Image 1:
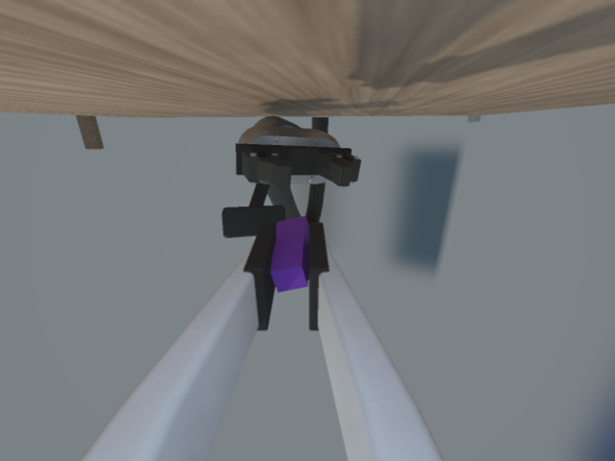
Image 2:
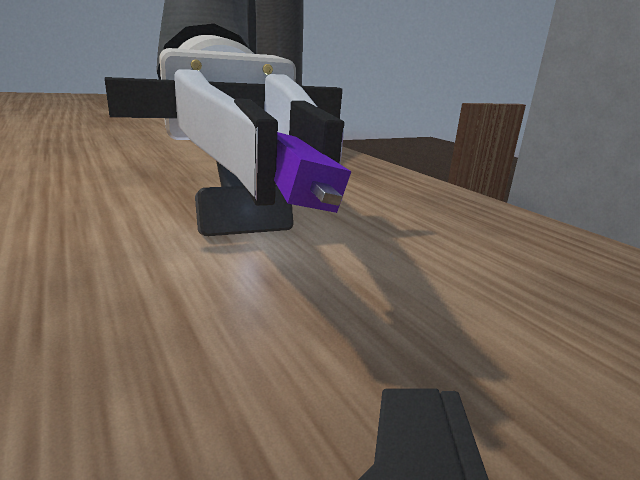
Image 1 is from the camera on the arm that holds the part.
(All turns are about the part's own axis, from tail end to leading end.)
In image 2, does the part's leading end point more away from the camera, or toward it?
Toward
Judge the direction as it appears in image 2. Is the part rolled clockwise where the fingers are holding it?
Yes
